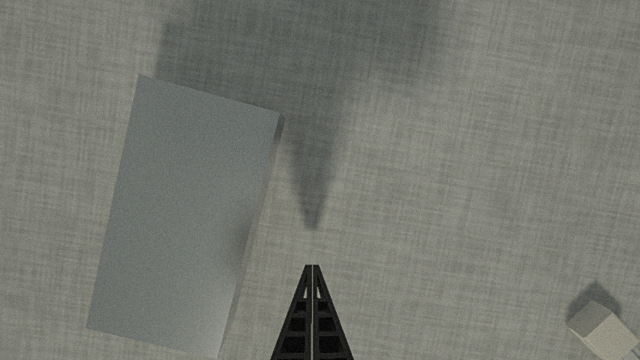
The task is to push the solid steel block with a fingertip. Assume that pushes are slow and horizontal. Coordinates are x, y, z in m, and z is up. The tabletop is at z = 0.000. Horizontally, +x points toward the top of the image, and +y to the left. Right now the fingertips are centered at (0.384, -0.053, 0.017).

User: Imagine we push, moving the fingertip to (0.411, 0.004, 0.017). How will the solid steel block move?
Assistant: It slides along with almost no turn.

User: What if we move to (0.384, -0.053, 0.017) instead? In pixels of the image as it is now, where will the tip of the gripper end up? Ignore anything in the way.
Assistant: (312, 269)

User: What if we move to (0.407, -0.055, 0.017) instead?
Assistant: (315, 217)

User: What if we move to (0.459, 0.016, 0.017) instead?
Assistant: (141, 93)
